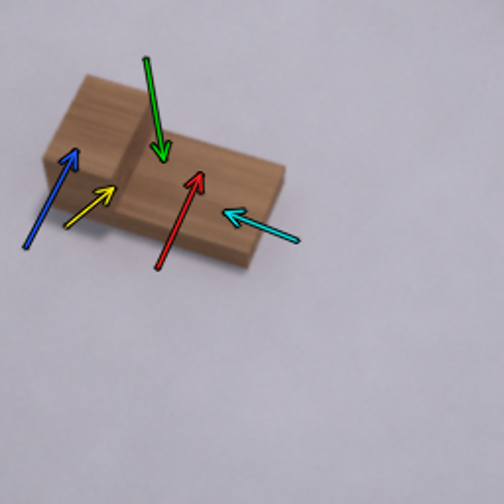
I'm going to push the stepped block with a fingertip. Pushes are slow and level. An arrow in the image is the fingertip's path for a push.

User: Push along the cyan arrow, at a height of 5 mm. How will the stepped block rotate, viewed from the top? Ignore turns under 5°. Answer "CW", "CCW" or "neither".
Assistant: neither
